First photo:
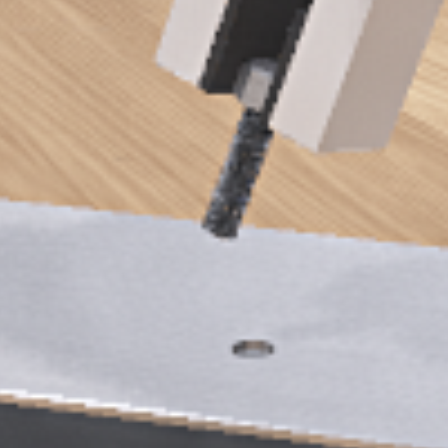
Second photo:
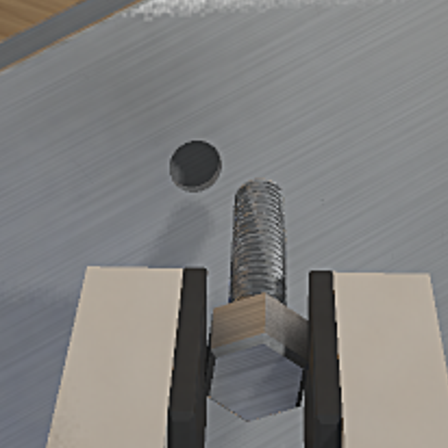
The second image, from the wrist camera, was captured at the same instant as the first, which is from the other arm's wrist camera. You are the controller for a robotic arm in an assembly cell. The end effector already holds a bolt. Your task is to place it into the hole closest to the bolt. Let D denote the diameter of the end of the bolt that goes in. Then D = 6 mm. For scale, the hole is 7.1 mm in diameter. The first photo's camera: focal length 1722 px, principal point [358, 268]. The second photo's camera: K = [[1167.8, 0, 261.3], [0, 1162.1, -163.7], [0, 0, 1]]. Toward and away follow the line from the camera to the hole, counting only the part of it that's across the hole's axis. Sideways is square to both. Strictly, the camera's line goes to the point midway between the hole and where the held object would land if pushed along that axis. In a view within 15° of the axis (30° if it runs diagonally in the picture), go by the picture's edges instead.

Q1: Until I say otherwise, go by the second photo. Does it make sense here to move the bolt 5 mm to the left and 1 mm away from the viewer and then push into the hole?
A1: Not yet. Swing the bolt's back end 17 deg to the right and 9 deg toward the viewer, pivoting on its tip. Then make that move, and push it straight in.

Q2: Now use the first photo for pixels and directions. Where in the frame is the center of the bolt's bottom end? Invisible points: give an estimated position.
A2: [218, 232]

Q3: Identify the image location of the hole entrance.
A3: [253, 349]

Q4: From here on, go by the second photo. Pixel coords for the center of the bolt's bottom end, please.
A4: [259, 198]

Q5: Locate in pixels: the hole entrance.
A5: [195, 166]

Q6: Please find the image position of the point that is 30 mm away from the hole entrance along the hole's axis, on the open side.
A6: [237, 265]

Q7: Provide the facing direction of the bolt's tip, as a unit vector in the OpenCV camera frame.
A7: [0.01, -0.33, 0.94]

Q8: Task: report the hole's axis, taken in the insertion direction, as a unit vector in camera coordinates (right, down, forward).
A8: [-0.21, -0.08, 0.98]

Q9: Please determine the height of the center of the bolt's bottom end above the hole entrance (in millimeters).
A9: 20

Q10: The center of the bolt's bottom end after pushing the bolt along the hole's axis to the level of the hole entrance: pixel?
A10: [228, 139]

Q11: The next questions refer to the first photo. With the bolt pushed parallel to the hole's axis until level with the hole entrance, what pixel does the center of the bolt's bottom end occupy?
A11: [218, 348]
